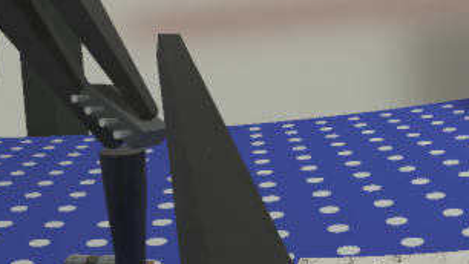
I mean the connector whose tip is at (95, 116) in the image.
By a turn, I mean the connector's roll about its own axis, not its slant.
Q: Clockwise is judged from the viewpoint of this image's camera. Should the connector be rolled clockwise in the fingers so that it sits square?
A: Yes
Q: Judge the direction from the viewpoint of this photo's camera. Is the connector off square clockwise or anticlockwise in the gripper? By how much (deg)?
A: 15° anticlockwise
